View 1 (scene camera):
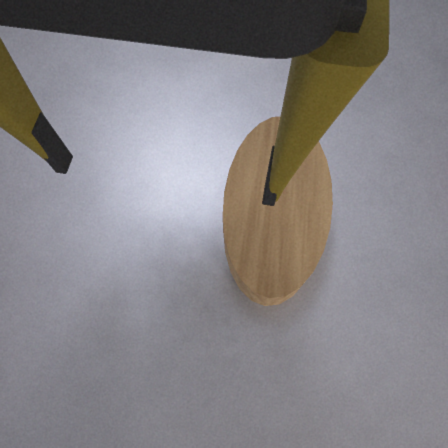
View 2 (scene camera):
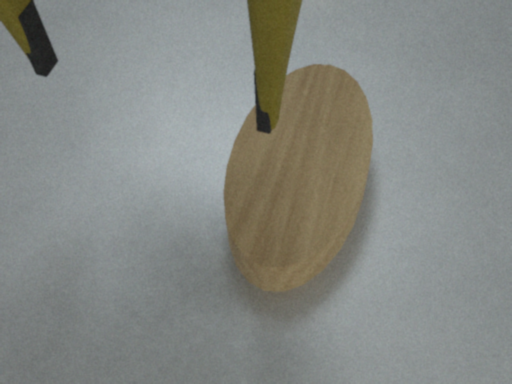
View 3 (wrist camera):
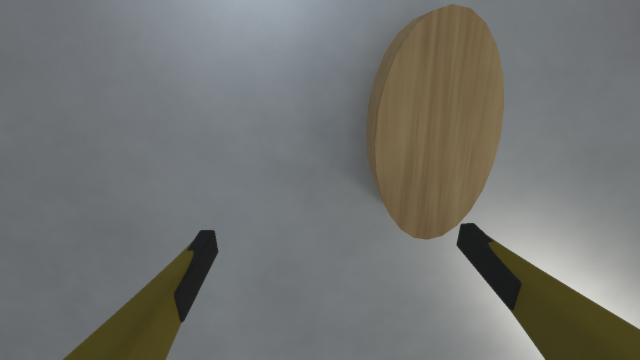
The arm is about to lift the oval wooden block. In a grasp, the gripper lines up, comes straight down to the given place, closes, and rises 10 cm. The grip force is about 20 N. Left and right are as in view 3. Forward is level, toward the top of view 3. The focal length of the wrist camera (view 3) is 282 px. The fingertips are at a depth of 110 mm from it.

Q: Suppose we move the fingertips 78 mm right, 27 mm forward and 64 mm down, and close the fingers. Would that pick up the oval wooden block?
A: No.

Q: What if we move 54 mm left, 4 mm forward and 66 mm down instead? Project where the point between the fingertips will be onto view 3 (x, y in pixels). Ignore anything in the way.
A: (237, 172)

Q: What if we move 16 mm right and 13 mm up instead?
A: (386, 256)

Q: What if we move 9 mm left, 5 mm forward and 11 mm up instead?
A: (316, 243)

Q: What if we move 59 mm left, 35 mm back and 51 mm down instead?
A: (230, 241)

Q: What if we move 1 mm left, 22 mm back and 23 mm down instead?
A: (332, 249)

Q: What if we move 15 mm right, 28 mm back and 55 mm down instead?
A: (352, 225)

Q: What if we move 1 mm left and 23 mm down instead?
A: (331, 210)
